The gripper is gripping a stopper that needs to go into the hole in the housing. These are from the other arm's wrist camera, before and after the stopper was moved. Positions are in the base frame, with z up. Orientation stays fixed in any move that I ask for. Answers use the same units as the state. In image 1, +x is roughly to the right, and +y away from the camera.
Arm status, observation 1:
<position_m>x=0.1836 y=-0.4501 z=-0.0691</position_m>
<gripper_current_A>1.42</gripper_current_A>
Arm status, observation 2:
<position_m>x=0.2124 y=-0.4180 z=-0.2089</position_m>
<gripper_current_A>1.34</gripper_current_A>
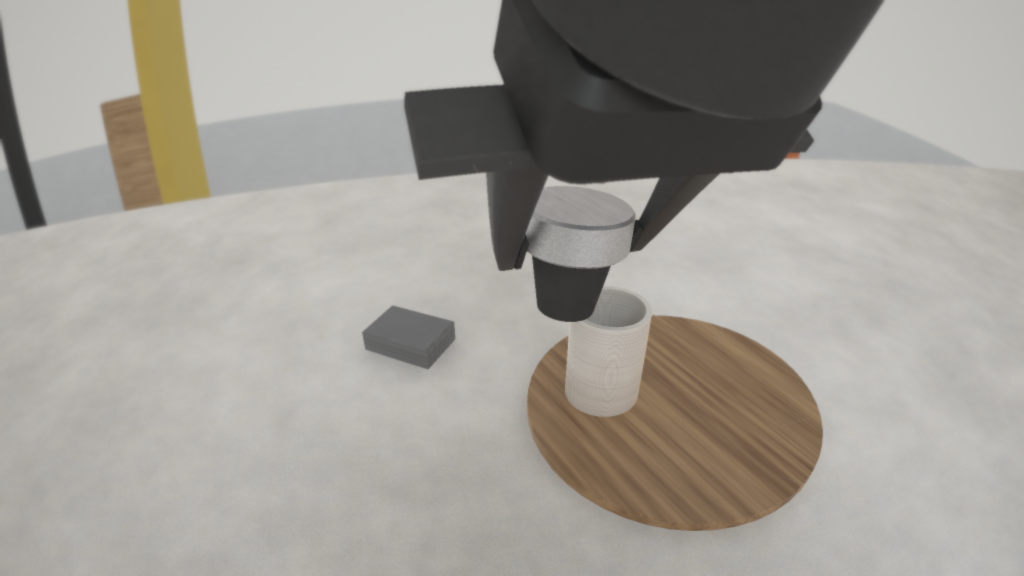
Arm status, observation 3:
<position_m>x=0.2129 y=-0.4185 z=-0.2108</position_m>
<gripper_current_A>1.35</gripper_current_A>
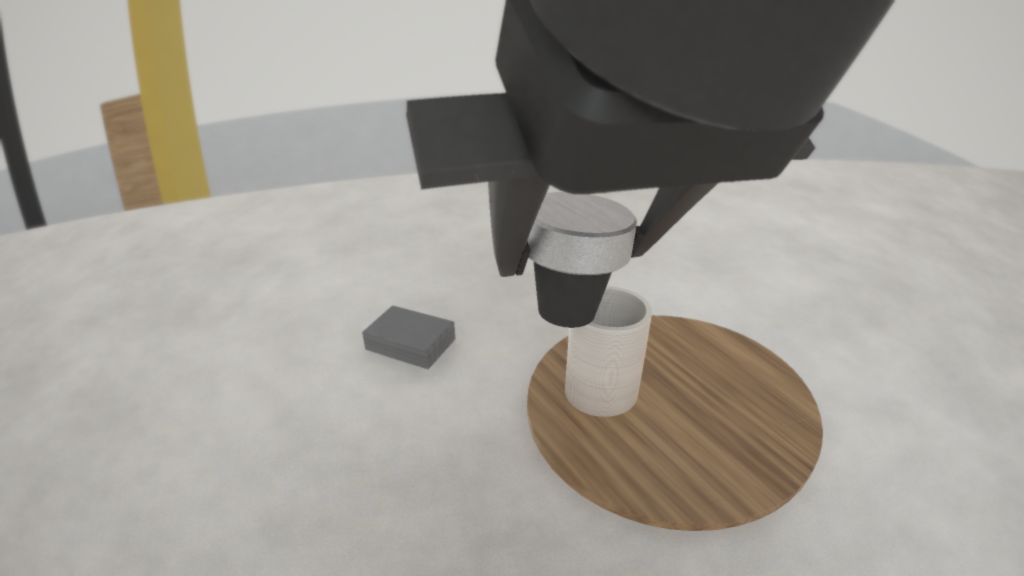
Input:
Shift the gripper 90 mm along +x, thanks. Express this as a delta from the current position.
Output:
x=0.0900 y=0.0000 z=0.0000
